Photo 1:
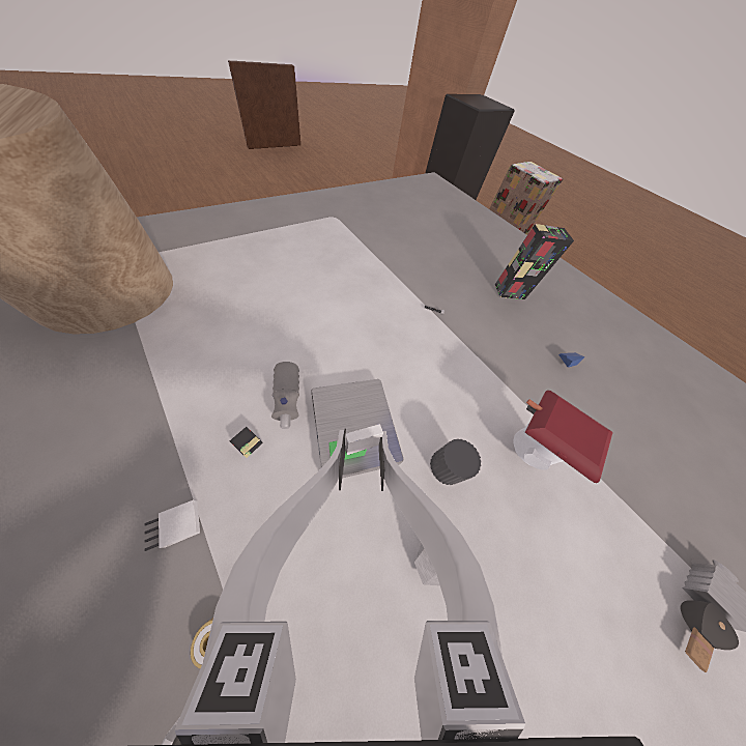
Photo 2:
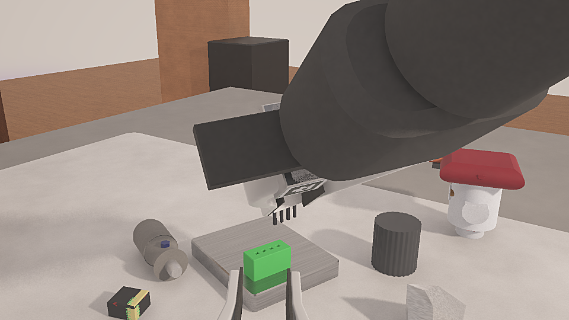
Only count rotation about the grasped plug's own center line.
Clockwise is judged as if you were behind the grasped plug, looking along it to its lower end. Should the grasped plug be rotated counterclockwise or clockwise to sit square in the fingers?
clockwise
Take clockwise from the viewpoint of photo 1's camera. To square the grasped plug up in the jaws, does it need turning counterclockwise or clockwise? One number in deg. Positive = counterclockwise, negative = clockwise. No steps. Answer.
-20
